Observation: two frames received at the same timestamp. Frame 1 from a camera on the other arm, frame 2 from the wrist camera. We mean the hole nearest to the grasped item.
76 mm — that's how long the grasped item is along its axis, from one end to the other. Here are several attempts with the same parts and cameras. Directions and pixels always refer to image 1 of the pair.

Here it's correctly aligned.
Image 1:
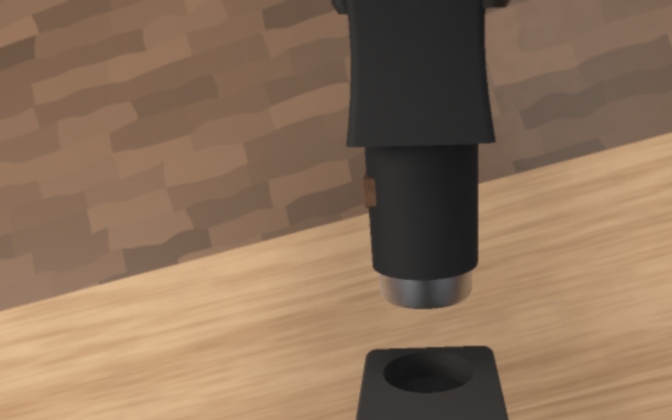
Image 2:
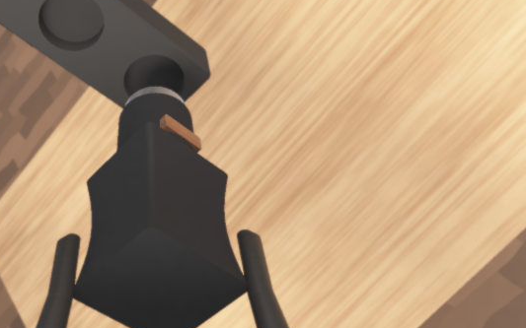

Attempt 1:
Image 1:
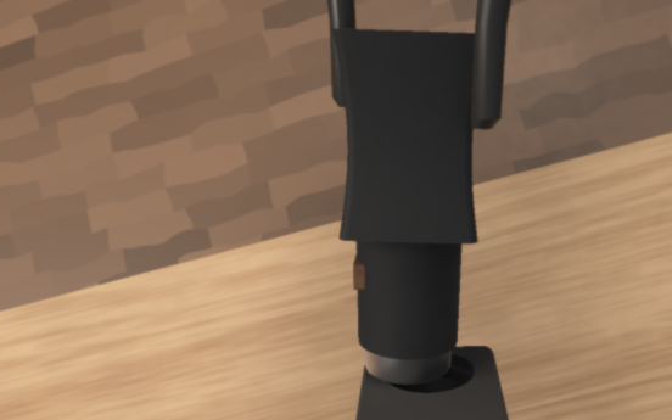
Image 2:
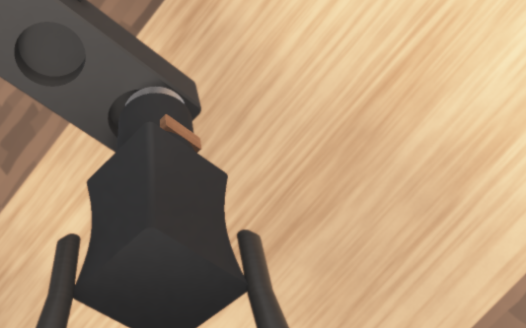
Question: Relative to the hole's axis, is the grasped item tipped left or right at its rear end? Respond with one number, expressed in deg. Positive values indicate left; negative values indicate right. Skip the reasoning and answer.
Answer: -3.2
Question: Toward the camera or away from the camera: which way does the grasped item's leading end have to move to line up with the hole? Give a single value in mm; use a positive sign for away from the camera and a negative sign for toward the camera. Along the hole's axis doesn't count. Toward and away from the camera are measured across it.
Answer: -2.0
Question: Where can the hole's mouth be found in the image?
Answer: [429, 371]

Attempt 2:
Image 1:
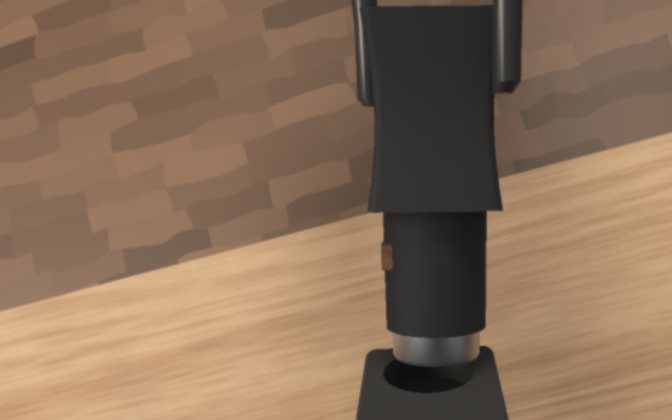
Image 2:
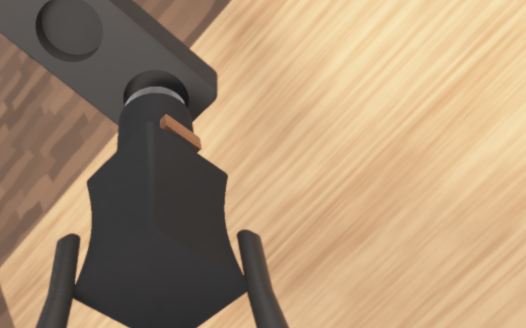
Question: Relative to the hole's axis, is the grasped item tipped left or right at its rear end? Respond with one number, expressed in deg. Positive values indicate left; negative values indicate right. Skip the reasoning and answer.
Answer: -1.0
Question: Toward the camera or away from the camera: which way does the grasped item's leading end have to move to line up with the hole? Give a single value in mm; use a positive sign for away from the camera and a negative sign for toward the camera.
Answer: -1.8
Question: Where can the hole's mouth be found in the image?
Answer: [429, 371]

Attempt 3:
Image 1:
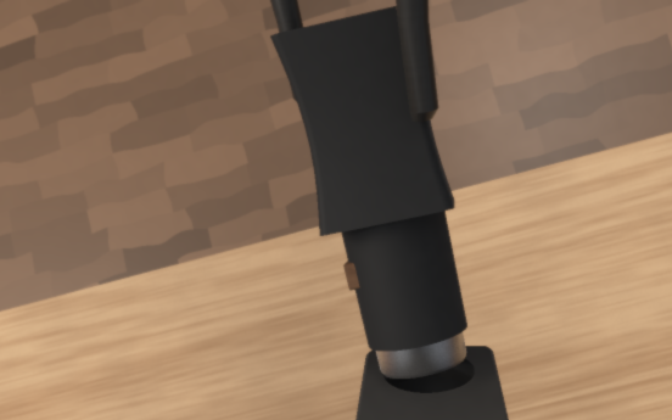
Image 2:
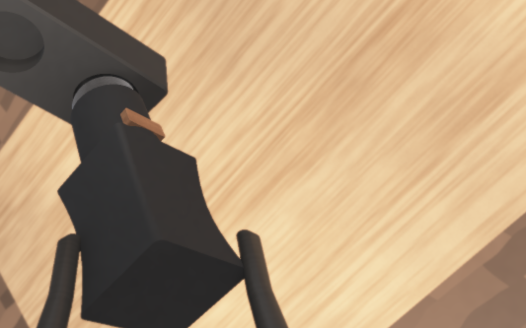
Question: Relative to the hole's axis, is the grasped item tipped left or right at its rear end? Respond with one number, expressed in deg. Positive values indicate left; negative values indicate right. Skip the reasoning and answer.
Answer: 9.8
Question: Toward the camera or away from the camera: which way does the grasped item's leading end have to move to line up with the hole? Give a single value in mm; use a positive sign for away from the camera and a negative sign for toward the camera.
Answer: 1.8
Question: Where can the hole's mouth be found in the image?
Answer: [429, 371]

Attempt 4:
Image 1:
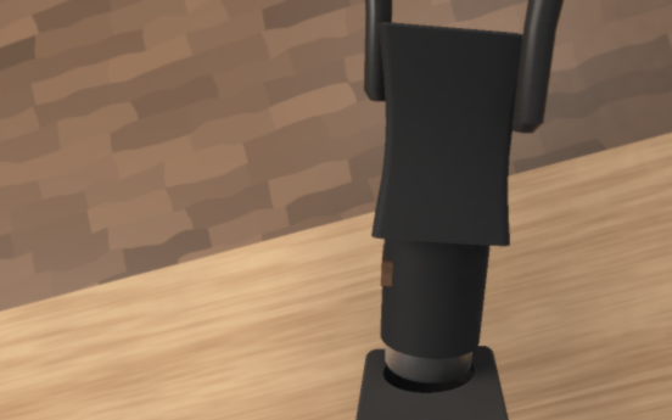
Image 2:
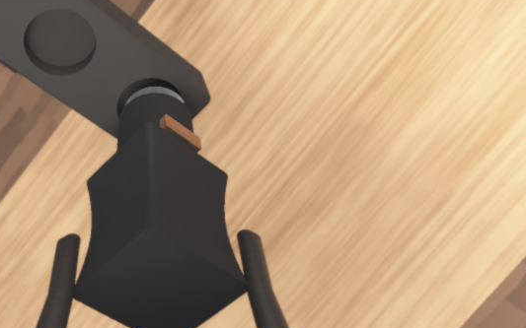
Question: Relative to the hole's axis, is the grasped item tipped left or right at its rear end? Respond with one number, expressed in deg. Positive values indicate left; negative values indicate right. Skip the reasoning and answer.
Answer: -5.7
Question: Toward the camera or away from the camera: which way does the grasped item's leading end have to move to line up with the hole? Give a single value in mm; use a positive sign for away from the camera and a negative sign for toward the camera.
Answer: -1.9
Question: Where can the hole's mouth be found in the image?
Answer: [429, 371]
